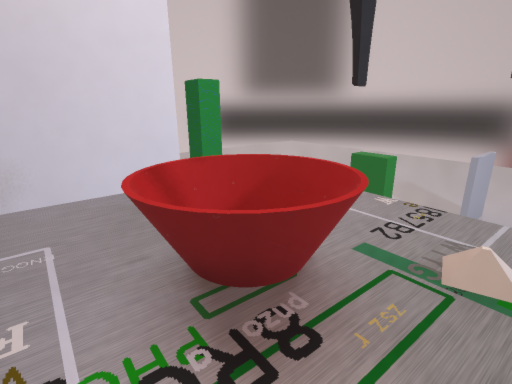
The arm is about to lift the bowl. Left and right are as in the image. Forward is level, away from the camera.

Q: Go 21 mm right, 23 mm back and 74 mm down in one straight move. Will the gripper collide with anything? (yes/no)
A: no
